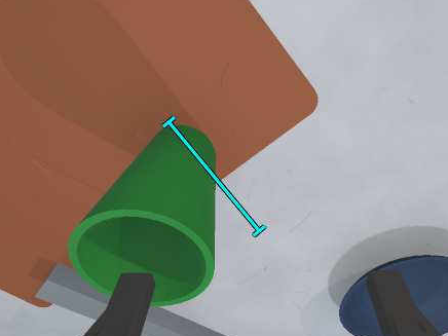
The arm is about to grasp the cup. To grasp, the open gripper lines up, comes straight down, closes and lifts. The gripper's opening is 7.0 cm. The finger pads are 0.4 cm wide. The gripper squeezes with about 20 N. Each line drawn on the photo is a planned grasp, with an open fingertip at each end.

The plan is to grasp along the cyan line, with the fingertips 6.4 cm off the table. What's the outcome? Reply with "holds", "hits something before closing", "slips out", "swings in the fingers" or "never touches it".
never touches it
